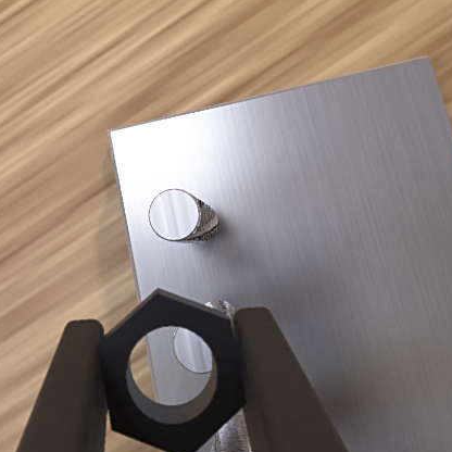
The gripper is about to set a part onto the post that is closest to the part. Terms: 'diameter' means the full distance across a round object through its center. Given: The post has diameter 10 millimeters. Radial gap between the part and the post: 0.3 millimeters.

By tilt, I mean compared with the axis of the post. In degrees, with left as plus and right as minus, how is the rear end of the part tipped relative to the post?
-9°

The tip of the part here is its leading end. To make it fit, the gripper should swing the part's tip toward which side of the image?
Right

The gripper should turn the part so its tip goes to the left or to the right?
So the tip goes to the right.

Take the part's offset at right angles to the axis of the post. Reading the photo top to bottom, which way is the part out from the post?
Toward the top
